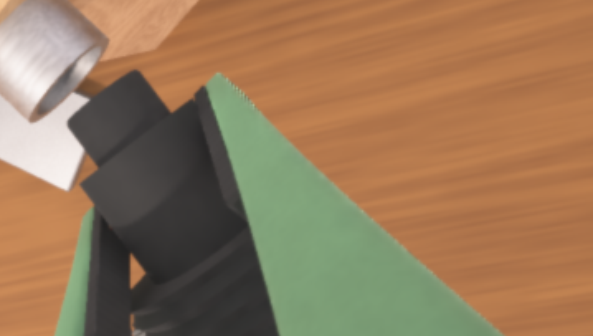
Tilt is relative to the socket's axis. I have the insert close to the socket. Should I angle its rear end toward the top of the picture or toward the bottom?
Top

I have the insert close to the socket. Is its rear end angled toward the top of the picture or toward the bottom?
Bottom

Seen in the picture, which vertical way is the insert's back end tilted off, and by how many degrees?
Down, 9.4°

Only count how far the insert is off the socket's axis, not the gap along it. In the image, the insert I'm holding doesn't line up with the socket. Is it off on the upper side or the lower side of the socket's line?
upper

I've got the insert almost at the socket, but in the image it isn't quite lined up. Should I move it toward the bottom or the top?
bottom

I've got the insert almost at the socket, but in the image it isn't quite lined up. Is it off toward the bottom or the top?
top

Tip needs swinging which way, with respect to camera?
Away from the camera.
